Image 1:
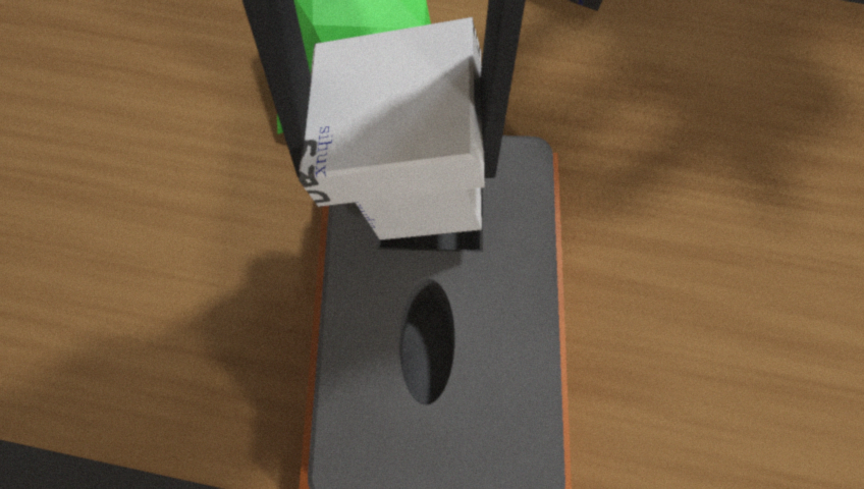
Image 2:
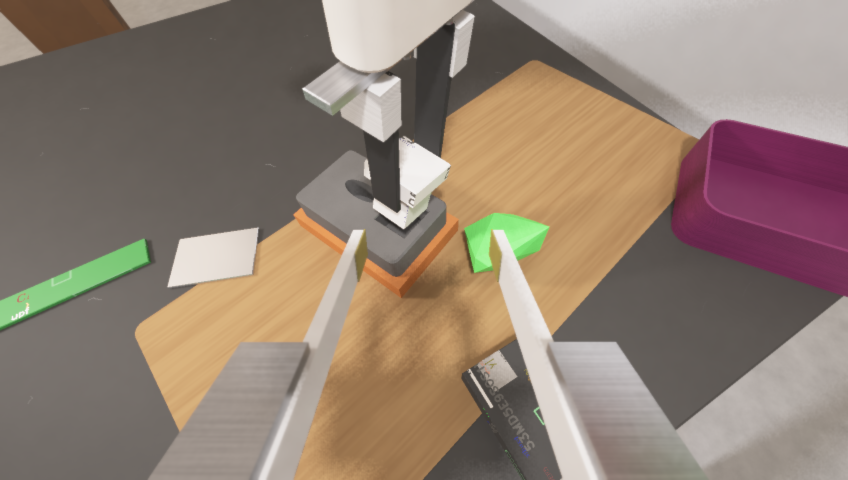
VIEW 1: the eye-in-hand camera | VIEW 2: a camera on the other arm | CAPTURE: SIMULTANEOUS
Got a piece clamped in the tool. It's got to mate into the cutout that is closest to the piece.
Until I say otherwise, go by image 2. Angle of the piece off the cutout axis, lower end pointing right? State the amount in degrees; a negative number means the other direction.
-15
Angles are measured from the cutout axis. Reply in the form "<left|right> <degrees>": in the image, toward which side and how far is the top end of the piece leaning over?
right 15
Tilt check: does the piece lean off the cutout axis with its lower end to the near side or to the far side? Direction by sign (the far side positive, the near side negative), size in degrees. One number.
-4
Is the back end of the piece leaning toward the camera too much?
No
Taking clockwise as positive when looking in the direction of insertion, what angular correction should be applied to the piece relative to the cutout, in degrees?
2°
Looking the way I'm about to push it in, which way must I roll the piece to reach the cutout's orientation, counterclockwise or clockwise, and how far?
Clockwise, 2°.
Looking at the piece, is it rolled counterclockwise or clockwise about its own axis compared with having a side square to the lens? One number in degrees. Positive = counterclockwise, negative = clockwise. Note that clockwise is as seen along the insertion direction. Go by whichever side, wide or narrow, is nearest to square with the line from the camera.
-30
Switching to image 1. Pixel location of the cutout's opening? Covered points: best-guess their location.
(430, 201)
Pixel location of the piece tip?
(430, 190)
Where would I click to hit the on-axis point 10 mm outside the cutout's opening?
(431, 189)
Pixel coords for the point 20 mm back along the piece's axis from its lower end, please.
(415, 156)
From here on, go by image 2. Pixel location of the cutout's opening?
(401, 215)
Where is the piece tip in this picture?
(400, 208)
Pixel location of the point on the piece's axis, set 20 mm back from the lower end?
(403, 191)
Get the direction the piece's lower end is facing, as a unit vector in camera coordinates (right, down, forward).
[-0.20, 0.59, 0.78]
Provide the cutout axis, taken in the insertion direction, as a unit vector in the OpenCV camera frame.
[0.04, 0.50, 0.86]
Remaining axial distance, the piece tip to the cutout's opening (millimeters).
10 mm
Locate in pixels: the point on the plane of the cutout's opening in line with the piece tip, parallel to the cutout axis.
(401, 214)
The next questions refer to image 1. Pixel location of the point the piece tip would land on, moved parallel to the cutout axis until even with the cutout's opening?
(430, 201)
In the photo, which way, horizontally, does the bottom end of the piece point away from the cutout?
Right
